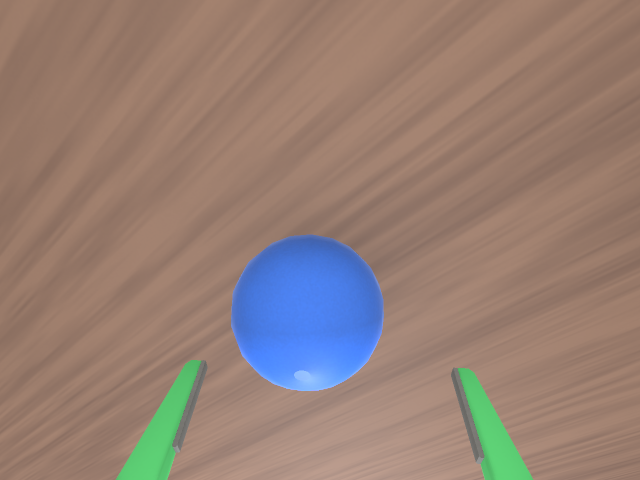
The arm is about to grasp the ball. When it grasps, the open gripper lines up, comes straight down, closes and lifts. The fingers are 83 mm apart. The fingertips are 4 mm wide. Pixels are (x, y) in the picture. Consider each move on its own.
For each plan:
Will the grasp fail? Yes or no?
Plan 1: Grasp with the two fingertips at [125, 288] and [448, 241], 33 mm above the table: Yes
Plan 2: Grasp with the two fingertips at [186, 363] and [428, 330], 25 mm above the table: Yes
